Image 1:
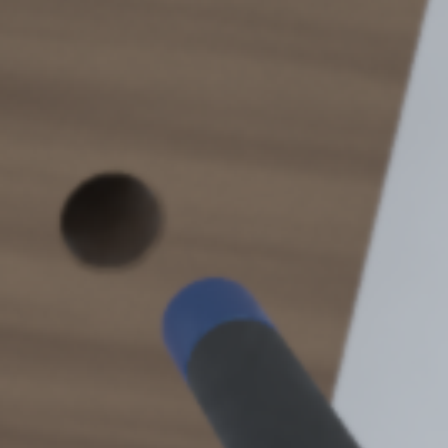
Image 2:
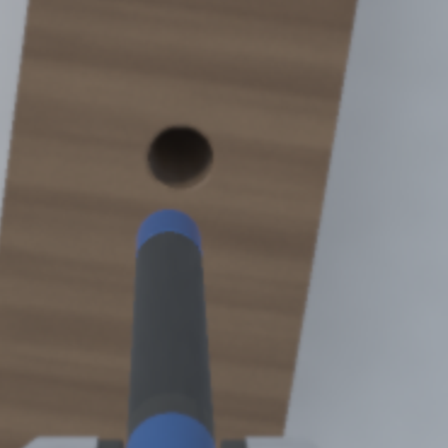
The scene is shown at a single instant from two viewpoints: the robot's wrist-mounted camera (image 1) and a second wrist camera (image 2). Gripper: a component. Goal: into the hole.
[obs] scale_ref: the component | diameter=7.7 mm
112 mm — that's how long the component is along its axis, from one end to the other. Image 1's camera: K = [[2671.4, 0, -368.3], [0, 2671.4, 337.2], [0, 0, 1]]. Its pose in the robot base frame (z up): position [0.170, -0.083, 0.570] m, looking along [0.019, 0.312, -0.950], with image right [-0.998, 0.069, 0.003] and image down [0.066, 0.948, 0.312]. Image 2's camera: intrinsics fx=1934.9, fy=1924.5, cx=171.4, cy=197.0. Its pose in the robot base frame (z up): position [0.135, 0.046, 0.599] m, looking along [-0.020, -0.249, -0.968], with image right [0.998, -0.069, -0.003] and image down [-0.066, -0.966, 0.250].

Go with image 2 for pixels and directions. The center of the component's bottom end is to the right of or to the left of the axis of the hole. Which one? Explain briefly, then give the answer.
Leading end at [168, 238], hole at [180, 158]
Gap along the axis ≈ 34.7 mm
Pushed straight in, it lands at [169, 170]
Its miss has a component of 10.8 px to the left
Scale that way ≈ 7.22 px/mm
Offset = 10.8 / 7.22 = 1.5 mm
Final answer: Left
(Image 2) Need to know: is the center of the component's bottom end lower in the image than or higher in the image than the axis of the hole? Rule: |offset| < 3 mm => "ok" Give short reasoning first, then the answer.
Leading end at [168, 238], hole at [180, 158]
Gap along the axis ≈ 34.7 mm
Pushed straight in, it lands at [169, 170]
Its miss has a component of 12.3 px toward the bottom of the picture
Scale that way ≈ 6.98 px/mm
Offset = 12.3 / 6.98 = 1.8 mm
Final answer: ok
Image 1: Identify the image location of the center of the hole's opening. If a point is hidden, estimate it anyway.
[111, 221]
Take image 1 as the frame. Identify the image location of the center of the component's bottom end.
[208, 321]
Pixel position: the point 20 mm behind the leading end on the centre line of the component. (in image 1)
[265, 409]
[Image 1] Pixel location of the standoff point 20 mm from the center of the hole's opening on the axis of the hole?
[152, 287]
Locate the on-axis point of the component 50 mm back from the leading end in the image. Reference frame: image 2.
[170, 374]
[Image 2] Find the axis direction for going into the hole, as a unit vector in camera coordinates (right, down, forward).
[0.00, -0.25, 0.97]
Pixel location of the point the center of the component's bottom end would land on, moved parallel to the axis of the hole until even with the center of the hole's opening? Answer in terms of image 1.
[128, 202]
